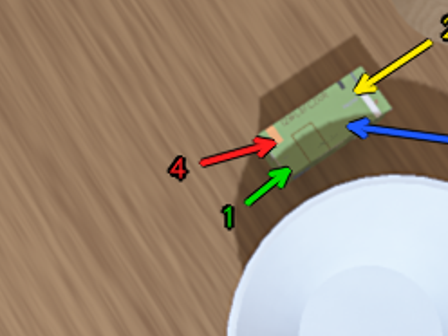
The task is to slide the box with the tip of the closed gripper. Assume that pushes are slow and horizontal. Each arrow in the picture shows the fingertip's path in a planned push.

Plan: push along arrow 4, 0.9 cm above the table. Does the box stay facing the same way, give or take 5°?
Yes.
